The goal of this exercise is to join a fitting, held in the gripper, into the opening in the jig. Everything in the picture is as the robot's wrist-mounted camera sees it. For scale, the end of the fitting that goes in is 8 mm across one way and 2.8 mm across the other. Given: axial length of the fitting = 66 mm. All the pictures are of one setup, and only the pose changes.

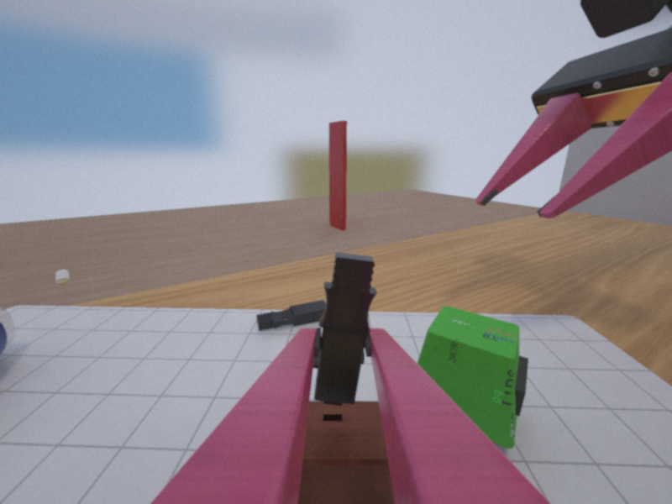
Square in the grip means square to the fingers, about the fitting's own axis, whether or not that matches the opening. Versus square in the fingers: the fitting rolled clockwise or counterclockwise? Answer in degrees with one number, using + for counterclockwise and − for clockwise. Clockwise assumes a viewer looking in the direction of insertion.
0

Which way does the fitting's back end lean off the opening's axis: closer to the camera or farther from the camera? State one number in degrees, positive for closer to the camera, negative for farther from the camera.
-3

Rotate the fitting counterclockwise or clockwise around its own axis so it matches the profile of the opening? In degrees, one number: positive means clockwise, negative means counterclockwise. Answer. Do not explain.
0

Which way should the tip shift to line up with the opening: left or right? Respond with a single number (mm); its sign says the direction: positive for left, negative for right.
0.0
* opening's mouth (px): (332, 417)

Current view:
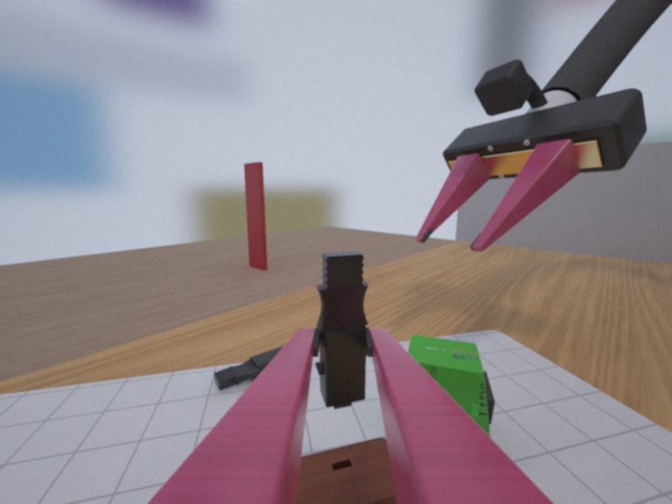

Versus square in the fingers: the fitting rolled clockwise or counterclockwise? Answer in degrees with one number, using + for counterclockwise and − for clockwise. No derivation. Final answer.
+16

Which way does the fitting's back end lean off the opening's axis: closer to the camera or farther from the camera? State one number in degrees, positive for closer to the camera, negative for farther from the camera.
0

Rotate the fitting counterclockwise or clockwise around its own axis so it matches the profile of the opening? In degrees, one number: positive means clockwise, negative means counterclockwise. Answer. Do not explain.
0

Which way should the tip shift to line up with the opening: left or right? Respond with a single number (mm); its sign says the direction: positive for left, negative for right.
+0.1
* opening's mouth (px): (341, 464)

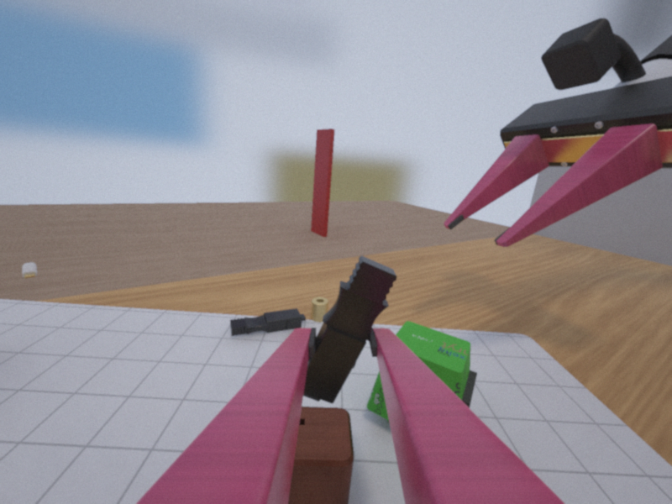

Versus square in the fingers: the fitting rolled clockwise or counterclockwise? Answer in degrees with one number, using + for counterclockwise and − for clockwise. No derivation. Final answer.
0

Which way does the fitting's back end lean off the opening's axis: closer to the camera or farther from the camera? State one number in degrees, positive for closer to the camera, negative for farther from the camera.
+1

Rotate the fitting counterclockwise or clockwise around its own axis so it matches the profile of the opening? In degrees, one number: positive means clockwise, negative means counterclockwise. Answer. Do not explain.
-3

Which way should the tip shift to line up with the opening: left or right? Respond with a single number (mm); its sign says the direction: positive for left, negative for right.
+6.2
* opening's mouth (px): (295, 421)

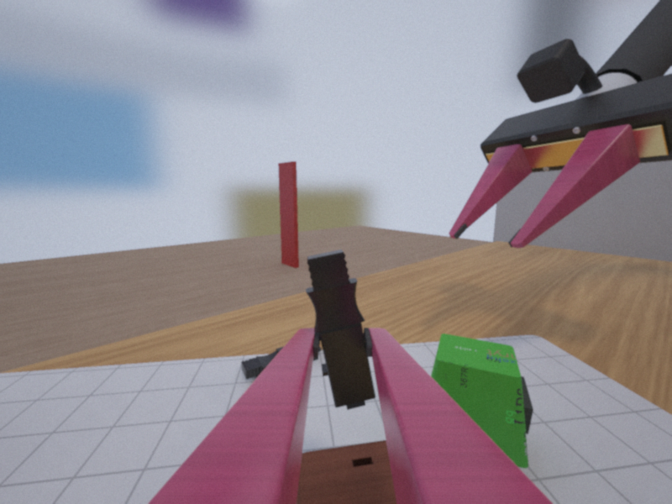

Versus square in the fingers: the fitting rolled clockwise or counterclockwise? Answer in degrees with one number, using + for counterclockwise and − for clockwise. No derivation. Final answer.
+6

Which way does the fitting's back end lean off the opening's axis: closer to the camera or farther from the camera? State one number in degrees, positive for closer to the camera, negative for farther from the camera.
-1

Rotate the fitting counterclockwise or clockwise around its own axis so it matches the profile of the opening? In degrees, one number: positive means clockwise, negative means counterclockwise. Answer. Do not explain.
-4

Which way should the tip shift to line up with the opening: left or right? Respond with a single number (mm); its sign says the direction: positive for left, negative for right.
-3.2
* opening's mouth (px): (362, 461)

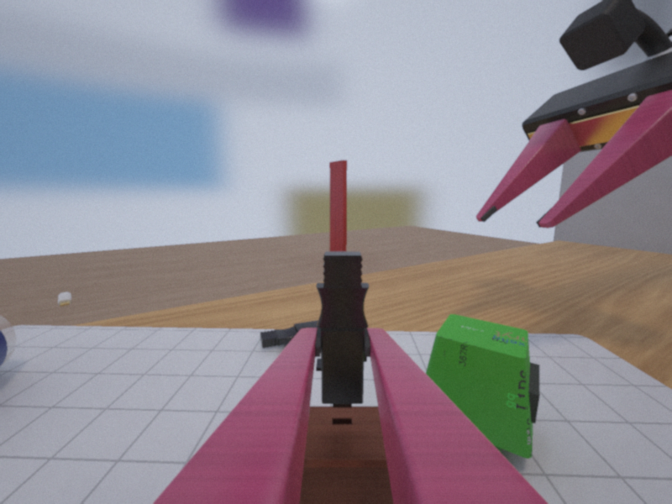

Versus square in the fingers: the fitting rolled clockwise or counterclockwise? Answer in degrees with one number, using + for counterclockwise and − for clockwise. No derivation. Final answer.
0

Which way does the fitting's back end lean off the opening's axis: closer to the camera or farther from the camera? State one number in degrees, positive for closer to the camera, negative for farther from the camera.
0

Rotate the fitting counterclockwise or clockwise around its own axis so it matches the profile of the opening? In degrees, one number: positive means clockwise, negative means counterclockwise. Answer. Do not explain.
0

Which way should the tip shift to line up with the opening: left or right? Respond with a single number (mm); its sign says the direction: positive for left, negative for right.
0.0
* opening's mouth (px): (342, 421)

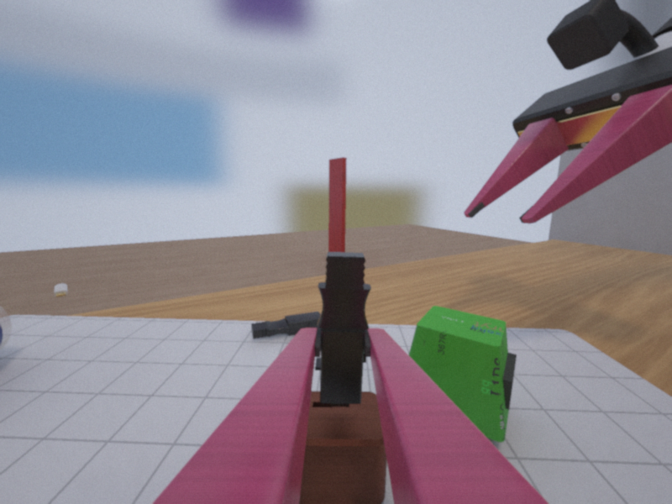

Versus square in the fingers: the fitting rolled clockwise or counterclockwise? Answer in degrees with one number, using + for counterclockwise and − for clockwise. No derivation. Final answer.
0

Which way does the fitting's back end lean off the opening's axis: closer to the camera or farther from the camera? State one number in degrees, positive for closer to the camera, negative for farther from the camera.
+1

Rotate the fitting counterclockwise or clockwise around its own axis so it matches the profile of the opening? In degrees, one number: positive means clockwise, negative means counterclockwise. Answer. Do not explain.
0

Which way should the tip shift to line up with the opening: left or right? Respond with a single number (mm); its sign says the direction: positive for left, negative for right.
+7.6
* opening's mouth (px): (322, 404)

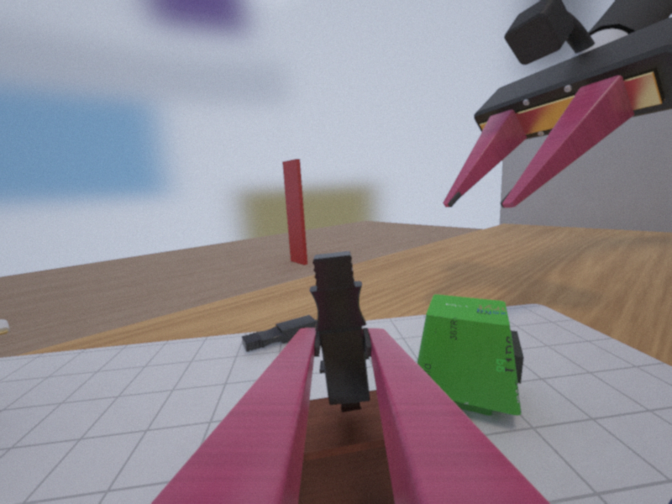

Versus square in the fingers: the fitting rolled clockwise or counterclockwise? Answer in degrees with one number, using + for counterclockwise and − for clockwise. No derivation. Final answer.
0

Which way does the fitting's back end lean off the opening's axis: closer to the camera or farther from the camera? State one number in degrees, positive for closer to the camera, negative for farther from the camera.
+1

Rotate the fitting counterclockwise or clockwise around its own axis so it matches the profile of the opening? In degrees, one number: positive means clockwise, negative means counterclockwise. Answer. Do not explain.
-9

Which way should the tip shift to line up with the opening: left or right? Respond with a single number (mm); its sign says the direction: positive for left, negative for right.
-0.2
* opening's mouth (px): (351, 407)
